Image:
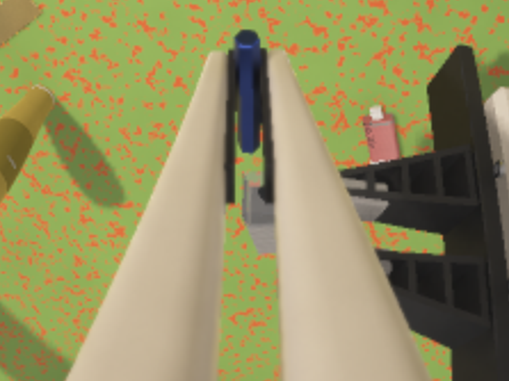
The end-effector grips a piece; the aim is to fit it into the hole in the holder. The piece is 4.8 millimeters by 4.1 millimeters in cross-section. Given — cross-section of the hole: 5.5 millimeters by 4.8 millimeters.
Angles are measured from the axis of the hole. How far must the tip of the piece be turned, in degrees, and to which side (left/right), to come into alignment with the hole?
10.4 degrees, right

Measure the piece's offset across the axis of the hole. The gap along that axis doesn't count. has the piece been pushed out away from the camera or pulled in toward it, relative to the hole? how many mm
pulled in toward the camera, 2.0 mm

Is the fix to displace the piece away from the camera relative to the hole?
Yes
